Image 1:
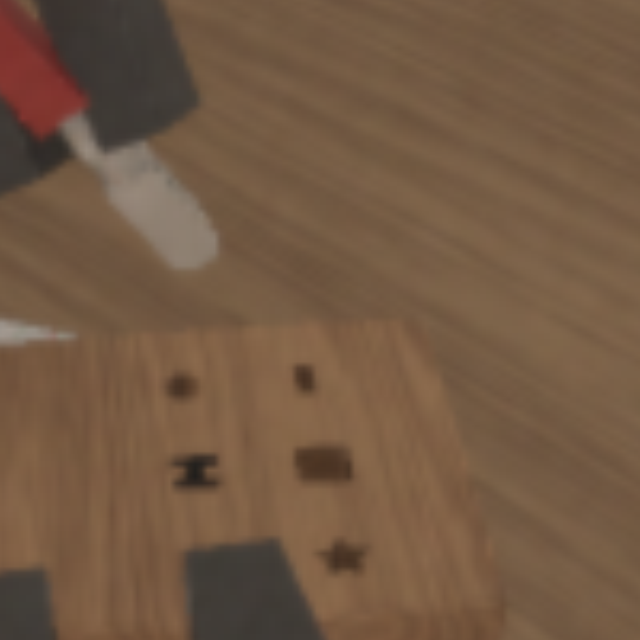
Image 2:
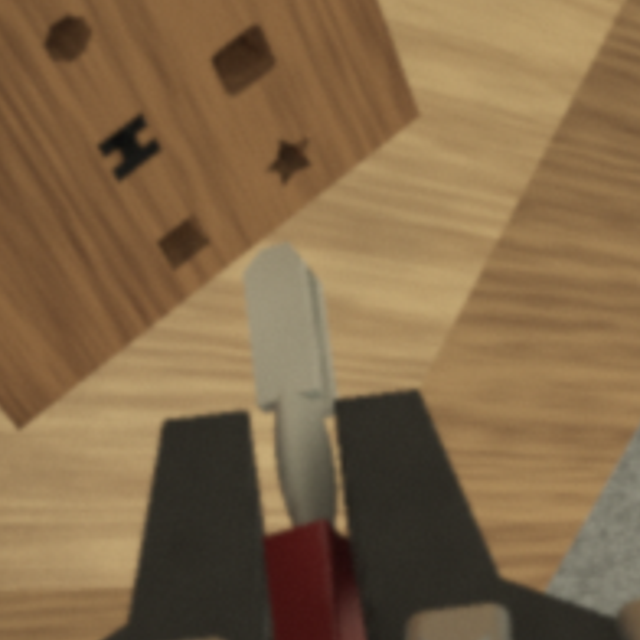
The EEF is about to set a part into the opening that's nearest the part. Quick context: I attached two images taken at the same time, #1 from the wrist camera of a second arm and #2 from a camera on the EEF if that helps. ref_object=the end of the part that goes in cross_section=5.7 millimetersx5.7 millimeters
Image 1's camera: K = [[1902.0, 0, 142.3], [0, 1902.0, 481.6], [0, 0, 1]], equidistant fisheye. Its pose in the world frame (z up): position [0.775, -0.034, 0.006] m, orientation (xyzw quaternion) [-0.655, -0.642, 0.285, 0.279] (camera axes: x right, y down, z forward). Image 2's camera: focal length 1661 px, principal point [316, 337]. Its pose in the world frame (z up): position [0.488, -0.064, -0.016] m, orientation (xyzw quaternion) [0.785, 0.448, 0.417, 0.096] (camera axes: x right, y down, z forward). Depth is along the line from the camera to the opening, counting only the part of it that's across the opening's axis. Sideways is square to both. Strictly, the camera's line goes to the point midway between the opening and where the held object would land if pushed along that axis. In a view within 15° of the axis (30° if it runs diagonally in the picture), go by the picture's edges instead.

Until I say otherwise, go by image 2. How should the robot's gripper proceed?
Tilt the part's back end 33 deg toward the top of the picture, pivoting on its leading end. Twist it 8 deg clockwise, as seen from its back end. Shift the part 2 mm toward the bottom of the picture and 4 mm away from the viewer. Then guide it straight in.
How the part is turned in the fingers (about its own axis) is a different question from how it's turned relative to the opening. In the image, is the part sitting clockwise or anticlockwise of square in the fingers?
anticlockwise
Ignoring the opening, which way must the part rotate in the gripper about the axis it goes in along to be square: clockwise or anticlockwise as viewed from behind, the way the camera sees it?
clockwise
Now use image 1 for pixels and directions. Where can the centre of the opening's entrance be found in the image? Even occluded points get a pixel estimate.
[195, 472]
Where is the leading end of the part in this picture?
[203, 254]
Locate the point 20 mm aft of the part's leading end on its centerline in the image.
[108, 151]
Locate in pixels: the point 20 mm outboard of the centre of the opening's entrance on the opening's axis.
[195, 345]
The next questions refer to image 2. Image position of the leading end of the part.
[279, 252]
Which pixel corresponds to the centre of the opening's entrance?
[129, 147]
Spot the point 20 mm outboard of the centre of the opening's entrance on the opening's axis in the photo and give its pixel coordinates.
[228, 237]
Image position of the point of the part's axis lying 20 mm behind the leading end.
[302, 439]
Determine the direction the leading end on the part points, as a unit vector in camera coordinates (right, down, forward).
[-0.11, -0.85, 0.51]
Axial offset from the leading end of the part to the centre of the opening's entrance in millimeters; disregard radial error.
30 mm
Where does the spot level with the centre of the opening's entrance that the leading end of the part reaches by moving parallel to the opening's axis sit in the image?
[124, 114]
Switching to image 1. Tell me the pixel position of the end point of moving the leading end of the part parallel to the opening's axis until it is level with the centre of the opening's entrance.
[201, 449]
